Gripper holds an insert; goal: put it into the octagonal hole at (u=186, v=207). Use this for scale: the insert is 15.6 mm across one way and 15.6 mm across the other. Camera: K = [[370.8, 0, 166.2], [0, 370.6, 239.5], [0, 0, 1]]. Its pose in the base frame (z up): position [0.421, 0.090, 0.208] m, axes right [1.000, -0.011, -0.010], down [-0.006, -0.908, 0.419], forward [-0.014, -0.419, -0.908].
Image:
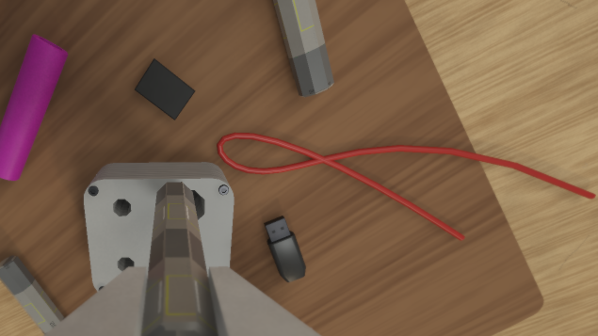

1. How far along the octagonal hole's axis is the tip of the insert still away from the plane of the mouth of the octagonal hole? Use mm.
17.4 mm
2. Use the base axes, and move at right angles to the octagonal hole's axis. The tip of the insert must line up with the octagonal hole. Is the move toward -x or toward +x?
+x
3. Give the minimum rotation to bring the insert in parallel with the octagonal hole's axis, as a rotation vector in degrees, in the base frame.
[0, 0, 0]
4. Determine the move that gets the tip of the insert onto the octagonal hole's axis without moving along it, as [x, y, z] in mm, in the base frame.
[6.1, -10.5, 0.0]
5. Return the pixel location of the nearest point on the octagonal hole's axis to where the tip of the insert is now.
[188, 220]
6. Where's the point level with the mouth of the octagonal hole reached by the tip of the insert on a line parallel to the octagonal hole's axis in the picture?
[174, 187]
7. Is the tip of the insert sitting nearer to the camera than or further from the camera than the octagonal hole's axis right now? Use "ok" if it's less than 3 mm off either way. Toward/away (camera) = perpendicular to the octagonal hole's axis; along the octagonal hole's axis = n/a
Nearer
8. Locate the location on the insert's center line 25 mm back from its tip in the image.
[175, 219]
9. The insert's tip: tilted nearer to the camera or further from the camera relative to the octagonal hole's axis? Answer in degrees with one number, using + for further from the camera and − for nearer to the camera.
0
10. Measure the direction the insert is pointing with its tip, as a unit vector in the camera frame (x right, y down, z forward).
[0.01, -0.42, 0.91]
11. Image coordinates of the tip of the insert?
[174, 198]
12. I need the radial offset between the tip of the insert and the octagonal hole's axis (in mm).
12.1 mm
